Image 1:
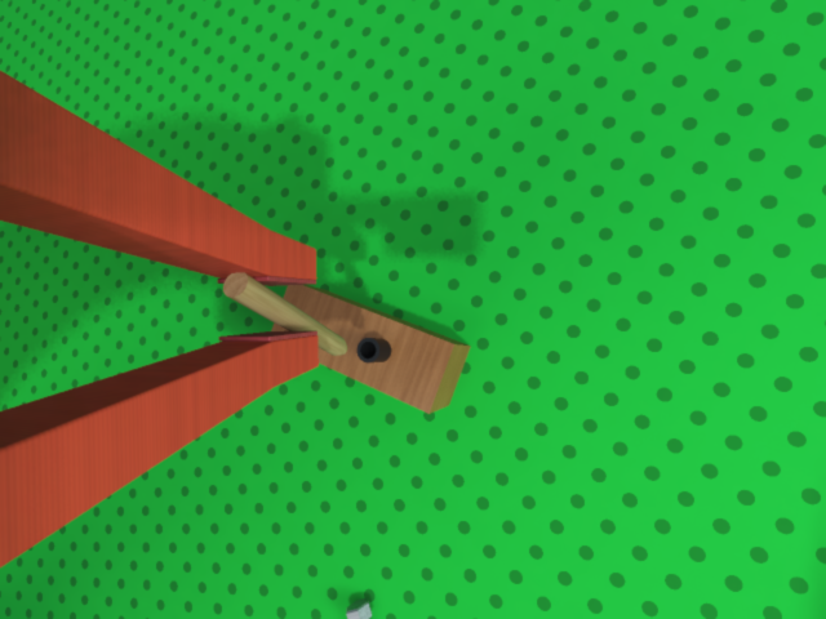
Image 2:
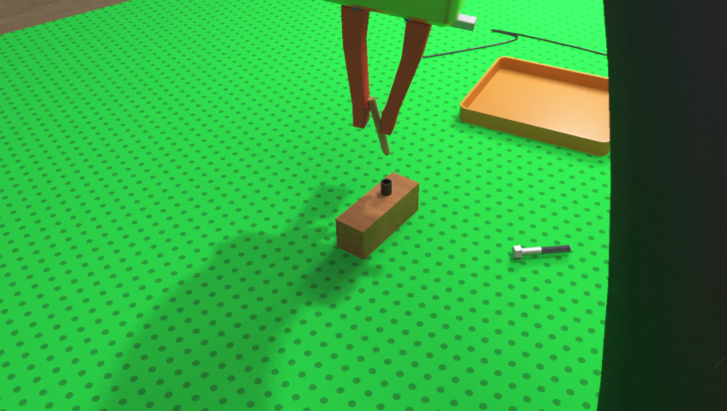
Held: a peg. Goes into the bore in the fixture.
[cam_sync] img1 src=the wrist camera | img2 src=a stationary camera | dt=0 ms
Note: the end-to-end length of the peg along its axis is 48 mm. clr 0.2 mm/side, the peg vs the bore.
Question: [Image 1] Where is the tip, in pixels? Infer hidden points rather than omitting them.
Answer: (342, 349)
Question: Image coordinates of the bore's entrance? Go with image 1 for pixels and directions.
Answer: (368, 350)
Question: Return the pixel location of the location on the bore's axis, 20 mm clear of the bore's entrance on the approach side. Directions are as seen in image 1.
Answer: (340, 349)
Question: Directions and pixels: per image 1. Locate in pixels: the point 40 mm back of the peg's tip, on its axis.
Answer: (260, 299)
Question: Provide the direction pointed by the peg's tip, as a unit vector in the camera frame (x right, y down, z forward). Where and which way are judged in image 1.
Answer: [0.29, 0.36, 0.88]
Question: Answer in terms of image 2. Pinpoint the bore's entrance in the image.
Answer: (386, 181)
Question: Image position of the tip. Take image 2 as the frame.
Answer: (387, 154)
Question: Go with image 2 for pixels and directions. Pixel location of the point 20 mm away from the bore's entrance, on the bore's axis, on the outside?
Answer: (386, 160)
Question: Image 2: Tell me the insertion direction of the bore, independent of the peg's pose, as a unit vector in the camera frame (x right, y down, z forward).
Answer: [0.02, 0.78, 0.62]
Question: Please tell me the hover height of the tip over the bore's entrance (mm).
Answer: 24.1 mm
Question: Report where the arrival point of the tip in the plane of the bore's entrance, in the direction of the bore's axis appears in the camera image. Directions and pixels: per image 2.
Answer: (387, 179)
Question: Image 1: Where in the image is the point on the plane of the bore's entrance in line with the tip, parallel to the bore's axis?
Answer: (375, 350)
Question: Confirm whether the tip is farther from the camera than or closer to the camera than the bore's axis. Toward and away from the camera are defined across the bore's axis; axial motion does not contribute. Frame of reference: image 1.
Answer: Closer
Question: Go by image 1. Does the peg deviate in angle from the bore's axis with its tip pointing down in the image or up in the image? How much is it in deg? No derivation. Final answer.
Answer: Down, 14.9 degrees
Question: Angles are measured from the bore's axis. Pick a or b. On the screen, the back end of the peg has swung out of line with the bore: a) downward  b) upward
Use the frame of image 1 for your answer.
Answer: b
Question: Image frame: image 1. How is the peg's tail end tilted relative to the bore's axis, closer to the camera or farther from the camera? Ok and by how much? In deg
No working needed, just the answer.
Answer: Closer, 0.8 degrees
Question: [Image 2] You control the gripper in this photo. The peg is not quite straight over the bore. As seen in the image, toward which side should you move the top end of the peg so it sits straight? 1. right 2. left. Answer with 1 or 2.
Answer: 1
